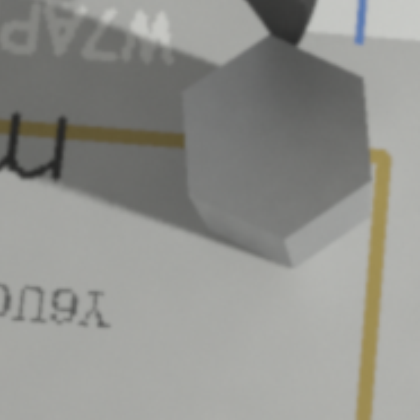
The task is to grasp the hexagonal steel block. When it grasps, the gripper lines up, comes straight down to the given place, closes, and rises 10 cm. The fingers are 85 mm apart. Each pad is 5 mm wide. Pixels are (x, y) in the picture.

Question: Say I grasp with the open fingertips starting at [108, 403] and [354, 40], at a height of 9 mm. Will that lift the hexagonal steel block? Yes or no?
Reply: Yes
